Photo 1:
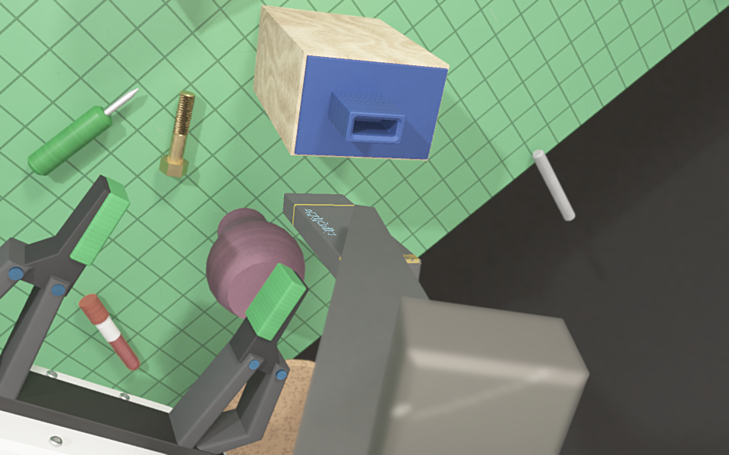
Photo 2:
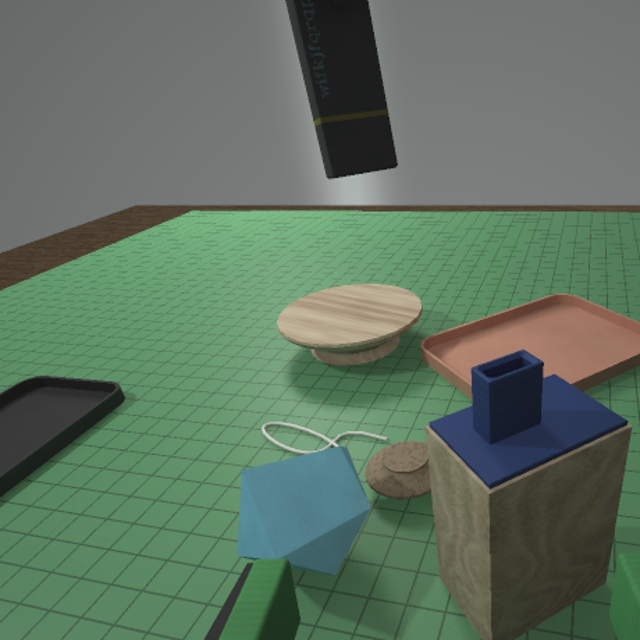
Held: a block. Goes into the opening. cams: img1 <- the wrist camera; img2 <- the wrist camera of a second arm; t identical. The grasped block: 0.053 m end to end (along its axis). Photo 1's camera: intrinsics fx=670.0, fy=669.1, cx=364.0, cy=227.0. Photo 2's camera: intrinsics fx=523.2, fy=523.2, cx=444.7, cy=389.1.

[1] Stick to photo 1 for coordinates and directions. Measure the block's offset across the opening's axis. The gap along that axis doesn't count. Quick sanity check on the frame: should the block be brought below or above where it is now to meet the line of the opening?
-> Below
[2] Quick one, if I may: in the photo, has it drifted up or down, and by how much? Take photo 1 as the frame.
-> Up, 8.5 mm
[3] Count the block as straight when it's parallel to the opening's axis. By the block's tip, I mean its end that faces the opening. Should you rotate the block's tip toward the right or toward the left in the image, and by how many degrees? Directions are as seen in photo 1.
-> Toward the right, 2°
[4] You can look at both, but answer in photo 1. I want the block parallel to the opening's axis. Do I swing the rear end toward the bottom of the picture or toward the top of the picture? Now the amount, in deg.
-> 11 degrees down
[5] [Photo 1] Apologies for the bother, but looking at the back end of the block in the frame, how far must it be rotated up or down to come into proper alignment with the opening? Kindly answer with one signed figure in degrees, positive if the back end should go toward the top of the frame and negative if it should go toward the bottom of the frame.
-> -11°
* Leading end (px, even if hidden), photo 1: (313, 203)
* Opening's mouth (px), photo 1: (376, 128)
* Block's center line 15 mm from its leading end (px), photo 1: (328, 219)
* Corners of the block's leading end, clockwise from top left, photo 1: (285, 194), (341, 195), (339, 212), (284, 211)
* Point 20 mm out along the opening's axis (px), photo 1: (395, 148)
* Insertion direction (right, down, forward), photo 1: [-0.31, -0.47, 0.82]
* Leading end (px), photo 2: (363, 173)
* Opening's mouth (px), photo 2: (507, 364)
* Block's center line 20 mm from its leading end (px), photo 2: (343, 78)
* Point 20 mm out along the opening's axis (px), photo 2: (507, 309)
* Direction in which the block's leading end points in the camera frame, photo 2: [0.16, 0.91, 0.39]
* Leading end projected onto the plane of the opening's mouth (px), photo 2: (394, 403)
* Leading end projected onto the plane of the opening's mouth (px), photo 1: (266, 119)
